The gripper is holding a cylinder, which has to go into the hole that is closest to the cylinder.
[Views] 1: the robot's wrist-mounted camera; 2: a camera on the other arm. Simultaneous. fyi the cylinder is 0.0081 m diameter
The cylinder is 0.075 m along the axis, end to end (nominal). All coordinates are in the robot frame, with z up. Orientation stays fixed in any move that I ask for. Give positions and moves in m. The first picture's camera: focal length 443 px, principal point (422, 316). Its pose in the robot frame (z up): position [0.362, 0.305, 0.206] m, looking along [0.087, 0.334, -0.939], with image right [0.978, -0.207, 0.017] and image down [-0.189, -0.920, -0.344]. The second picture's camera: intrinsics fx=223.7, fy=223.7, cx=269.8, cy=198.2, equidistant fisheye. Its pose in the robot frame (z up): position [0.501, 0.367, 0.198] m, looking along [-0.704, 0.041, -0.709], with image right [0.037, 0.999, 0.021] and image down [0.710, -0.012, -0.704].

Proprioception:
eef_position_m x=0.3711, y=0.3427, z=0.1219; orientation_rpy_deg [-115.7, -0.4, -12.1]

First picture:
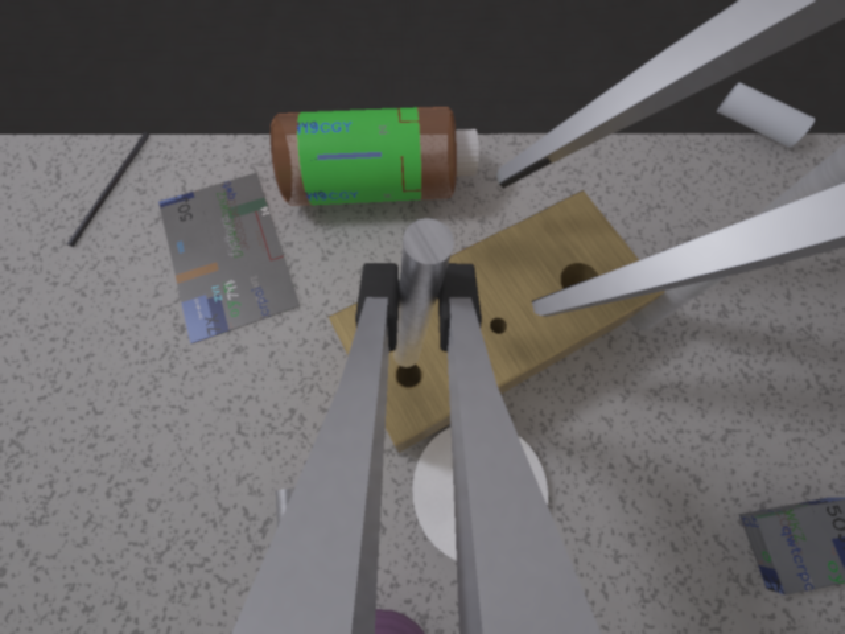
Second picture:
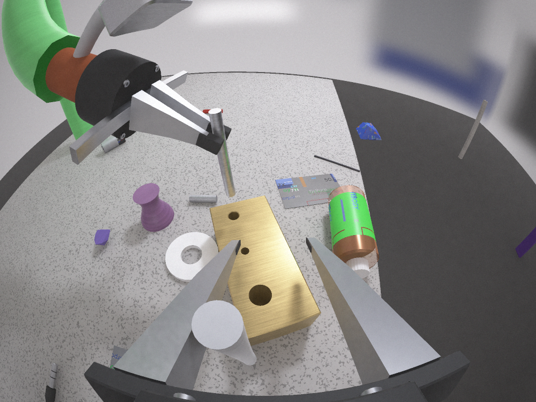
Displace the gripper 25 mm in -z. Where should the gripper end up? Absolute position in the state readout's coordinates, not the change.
x=0.3711, y=0.3427, z=0.0969

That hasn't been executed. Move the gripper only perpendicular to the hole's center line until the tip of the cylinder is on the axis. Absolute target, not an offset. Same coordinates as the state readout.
x=0.3716, y=0.3424, z=0.1219
